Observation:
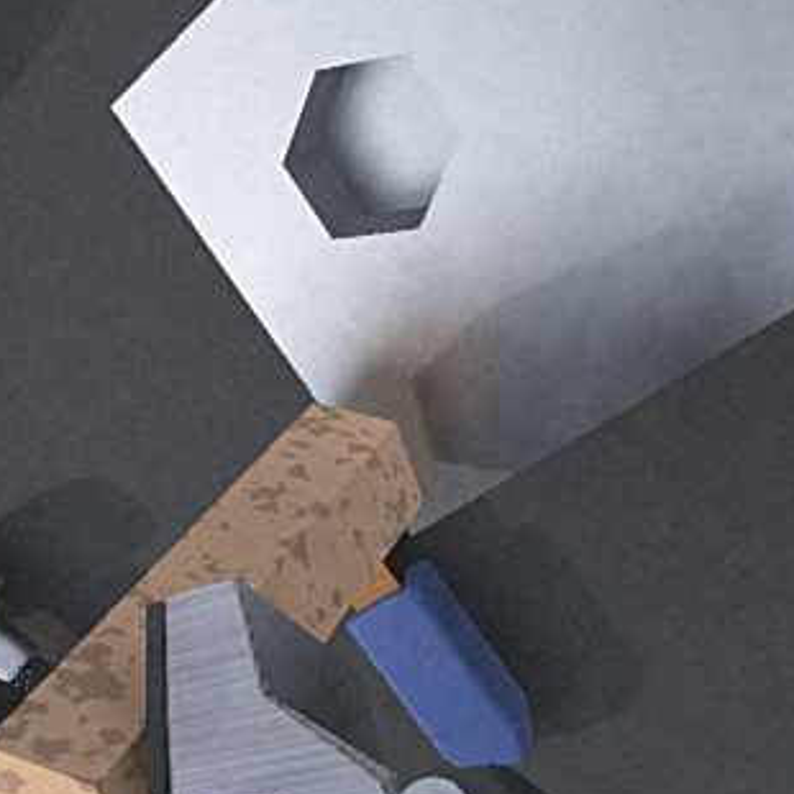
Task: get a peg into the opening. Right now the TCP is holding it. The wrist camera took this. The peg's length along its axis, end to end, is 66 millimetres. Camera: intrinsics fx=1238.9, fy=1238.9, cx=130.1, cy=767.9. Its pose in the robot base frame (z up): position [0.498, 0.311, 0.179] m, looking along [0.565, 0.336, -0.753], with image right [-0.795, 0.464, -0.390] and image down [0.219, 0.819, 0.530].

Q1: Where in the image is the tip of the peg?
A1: (343, 480)
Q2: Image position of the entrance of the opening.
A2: (368, 150)
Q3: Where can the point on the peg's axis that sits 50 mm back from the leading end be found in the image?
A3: (136, 729)
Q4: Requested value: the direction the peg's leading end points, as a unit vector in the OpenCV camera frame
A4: [0.46, -0.57, 0.68]
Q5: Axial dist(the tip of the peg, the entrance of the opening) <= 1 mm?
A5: No
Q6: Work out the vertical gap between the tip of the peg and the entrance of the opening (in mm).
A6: 9.7 mm
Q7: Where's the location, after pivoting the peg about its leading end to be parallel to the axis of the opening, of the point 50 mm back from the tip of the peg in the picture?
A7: (181, 701)
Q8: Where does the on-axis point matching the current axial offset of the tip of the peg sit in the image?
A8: (344, 166)
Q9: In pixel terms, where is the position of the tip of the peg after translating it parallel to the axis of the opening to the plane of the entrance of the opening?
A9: (364, 451)
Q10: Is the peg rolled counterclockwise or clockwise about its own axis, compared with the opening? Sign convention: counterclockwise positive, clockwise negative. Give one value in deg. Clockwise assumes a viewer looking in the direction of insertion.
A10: -16
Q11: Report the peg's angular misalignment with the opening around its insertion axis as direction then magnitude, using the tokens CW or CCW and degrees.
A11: CW 16
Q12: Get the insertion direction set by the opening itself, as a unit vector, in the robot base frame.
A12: [0.00, 0.00, -1.00]
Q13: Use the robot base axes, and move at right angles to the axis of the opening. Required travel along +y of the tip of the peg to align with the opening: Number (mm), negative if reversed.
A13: -28.8
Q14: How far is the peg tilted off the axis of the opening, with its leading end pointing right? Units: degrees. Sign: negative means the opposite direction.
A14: 5
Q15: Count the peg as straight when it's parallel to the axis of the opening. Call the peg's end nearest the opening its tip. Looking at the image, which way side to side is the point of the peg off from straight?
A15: Right
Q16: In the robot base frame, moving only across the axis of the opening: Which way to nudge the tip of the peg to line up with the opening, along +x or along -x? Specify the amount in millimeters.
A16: -x, 13.2 mm
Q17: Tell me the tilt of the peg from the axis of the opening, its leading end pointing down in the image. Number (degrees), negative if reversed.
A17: -5
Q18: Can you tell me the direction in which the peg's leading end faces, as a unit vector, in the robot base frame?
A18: [-0.11, -0.03, -0.99]
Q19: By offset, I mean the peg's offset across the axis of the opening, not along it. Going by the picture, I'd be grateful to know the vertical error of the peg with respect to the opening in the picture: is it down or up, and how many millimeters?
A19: Down, 31.5 mm
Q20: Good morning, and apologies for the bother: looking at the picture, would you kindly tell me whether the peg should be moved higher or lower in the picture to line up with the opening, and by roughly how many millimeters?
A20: Higher, by 31.5 mm
